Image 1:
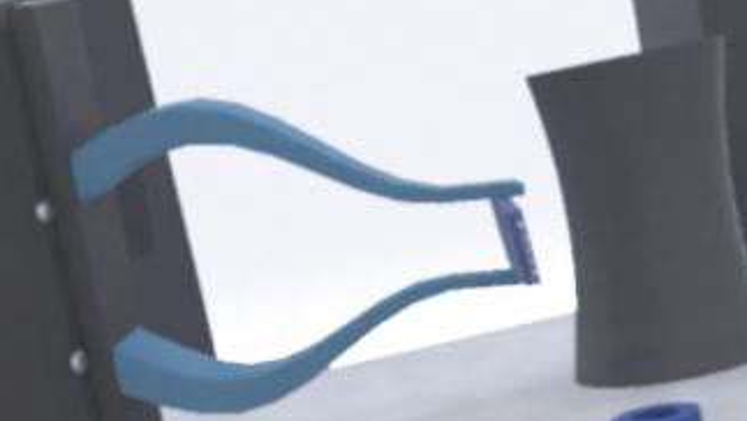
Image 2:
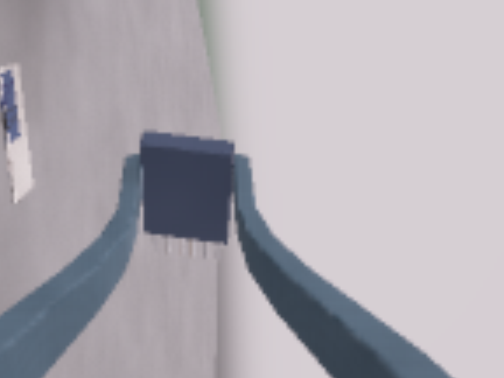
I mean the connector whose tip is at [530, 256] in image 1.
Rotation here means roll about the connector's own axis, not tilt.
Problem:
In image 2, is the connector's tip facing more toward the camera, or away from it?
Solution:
away
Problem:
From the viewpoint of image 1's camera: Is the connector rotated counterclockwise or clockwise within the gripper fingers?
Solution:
counterclockwise
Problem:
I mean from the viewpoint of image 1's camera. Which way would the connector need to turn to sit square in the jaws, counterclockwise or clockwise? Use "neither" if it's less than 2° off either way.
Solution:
clockwise
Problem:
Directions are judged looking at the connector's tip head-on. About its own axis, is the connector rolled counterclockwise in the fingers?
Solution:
yes
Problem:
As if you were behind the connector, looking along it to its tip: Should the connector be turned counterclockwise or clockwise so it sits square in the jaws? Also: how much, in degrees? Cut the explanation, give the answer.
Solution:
counterclockwise, 10°
